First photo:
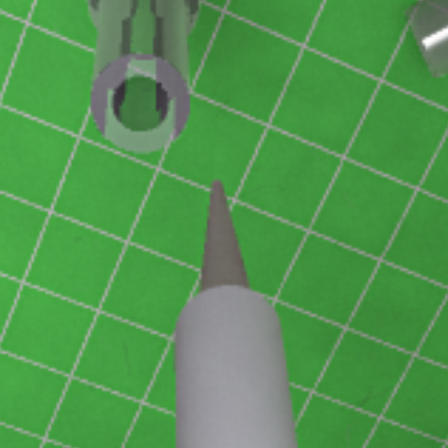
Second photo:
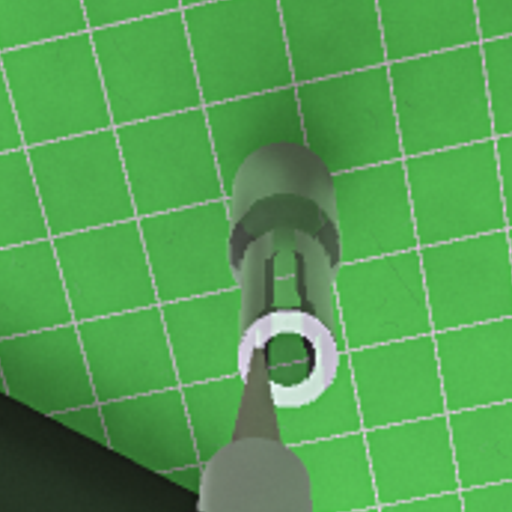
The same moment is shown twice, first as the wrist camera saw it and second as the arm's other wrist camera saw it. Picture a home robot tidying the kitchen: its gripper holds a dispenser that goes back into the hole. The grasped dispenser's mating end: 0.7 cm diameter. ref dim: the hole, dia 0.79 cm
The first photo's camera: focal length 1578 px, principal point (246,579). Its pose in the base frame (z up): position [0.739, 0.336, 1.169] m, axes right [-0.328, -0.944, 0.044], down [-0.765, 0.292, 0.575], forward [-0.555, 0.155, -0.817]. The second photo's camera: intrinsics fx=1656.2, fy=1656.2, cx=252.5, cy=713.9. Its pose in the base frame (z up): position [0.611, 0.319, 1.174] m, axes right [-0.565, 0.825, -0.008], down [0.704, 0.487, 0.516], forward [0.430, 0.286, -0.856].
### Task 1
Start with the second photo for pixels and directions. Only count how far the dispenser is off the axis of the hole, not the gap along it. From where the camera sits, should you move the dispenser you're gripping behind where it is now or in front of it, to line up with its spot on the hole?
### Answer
Behind
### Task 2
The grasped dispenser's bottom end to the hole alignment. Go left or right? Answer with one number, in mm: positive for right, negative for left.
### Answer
+4
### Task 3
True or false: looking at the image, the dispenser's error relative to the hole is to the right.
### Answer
False
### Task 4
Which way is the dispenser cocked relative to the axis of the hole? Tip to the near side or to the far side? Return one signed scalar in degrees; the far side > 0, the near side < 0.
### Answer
0.0
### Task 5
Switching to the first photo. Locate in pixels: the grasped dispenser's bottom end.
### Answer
(217,184)
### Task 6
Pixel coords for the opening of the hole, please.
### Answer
(140,103)
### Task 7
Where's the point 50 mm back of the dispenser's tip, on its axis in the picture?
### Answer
(230,369)
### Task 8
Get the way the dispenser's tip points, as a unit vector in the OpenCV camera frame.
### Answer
[-0.04, -0.57, 0.82]
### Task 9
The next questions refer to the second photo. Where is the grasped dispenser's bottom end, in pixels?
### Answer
(258,352)
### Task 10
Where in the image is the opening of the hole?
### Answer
(287,359)
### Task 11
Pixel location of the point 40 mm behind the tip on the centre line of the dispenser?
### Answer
(255,480)
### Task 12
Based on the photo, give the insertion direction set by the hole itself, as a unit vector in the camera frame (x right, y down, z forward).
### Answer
[0.01, -0.52, 0.86]
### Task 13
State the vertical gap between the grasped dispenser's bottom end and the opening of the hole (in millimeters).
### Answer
24 mm
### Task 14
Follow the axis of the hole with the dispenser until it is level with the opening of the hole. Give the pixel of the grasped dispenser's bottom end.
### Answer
(259,292)
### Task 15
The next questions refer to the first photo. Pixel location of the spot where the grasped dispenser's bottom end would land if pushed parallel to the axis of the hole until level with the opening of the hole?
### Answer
(212,119)
